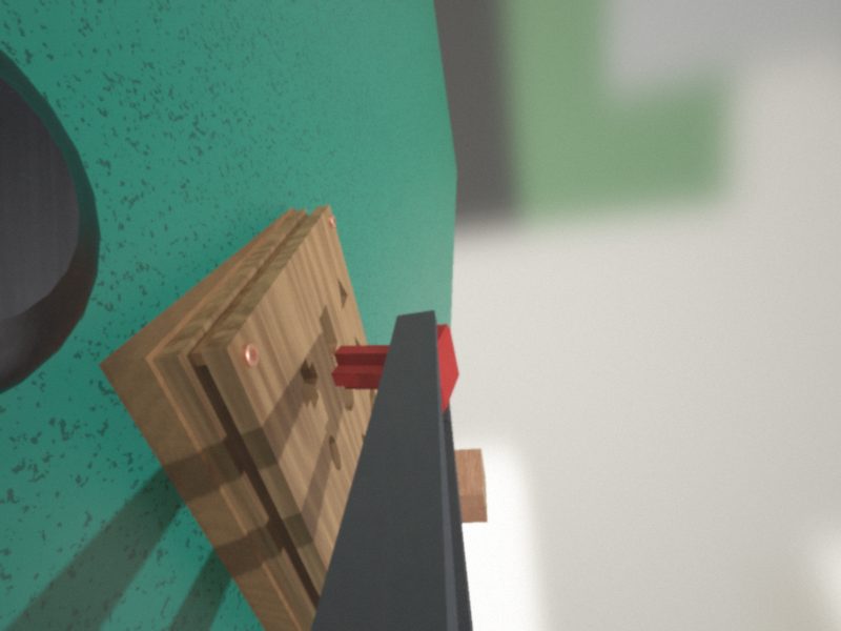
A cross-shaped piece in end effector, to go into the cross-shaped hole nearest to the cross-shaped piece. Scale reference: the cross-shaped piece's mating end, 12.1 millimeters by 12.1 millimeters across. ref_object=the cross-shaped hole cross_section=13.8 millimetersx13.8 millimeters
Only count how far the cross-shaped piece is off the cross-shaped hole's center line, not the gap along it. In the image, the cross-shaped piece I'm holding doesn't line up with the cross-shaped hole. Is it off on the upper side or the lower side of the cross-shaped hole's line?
upper
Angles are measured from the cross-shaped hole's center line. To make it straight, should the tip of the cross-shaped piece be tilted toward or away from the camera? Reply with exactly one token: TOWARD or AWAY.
TOWARD
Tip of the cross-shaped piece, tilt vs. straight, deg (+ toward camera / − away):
-15°
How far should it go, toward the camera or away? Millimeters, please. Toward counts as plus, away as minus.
+4.7 mm
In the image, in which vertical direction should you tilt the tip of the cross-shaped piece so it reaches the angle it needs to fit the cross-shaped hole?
Down
